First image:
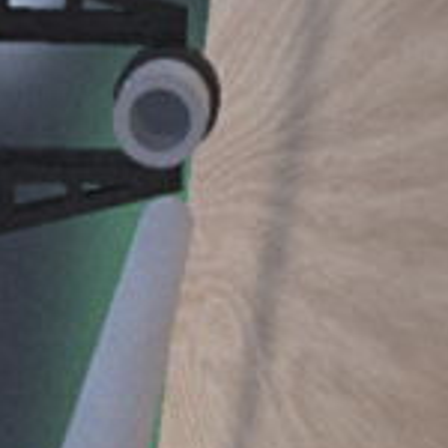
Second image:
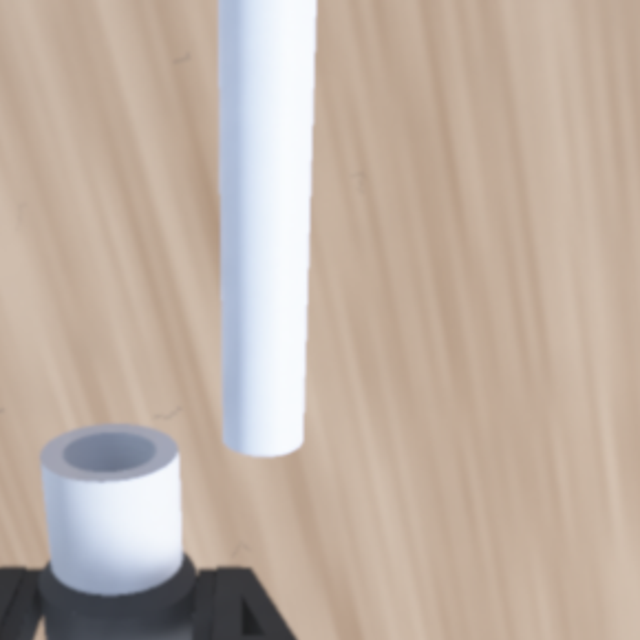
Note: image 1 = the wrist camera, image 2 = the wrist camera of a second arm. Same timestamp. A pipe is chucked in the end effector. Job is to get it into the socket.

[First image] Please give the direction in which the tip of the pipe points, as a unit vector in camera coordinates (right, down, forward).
[0.04, -0.38, 0.92]
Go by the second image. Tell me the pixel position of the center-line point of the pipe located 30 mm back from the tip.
(265, 122)
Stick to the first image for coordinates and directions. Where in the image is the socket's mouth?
(159, 120)
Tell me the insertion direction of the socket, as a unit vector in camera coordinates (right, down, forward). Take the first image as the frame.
[0.04, -0.38, 0.92]
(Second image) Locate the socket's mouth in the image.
(109, 451)
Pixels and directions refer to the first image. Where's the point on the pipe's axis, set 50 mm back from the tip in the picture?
(138, 333)
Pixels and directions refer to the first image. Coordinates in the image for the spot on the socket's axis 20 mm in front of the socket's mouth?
(148, 149)
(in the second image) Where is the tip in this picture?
(262, 438)
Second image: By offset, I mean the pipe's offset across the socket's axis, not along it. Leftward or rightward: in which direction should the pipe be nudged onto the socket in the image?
Leftward
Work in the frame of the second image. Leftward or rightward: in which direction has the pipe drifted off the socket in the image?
Rightward
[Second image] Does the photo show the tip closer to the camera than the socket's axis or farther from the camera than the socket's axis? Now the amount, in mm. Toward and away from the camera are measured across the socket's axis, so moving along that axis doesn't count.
Farther, 0.7 mm
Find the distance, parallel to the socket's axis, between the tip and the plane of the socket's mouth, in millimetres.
0.7 mm
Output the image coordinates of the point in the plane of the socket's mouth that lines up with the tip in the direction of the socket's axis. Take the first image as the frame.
(167, 222)
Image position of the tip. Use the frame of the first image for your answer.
(167, 223)
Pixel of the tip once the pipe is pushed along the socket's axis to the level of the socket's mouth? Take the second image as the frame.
(262, 444)
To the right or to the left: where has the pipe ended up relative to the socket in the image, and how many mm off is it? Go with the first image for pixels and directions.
To the right, 1.1 mm
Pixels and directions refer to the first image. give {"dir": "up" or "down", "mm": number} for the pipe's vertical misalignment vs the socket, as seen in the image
{"dir": "down", "mm": 15.3}
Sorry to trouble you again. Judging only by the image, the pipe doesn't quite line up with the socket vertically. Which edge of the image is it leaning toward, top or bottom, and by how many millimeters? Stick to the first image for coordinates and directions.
Bottom, 15.3 mm
